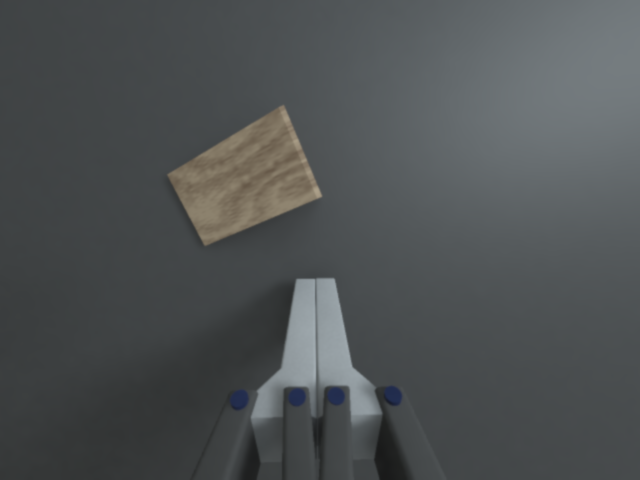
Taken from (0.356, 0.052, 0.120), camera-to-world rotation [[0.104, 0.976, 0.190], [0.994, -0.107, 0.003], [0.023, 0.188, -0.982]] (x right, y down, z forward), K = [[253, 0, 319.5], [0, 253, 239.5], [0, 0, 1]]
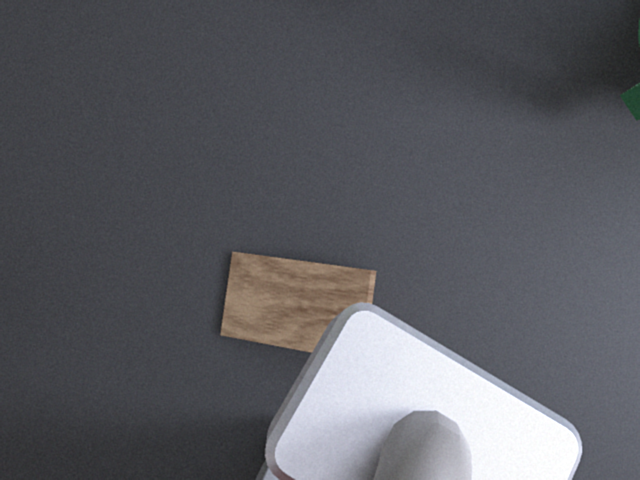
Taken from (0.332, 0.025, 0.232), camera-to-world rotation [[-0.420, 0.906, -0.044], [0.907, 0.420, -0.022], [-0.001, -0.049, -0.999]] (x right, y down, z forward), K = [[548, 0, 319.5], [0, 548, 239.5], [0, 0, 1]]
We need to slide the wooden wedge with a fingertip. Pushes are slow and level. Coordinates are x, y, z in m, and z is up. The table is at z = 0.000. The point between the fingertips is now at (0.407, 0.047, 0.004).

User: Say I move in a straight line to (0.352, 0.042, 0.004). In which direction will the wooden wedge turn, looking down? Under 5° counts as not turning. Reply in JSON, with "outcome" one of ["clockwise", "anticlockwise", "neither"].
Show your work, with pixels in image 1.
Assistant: The push goes from (315, 298) to (289, 185).
In image 1, it goes mostly up.
The center of mass is at (258, 178).
The push's line passes right of the center of mass.
Pushing up, right of the center of mass, turns it counterclockwise.
Answer: {"outcome": "anticlockwise"}
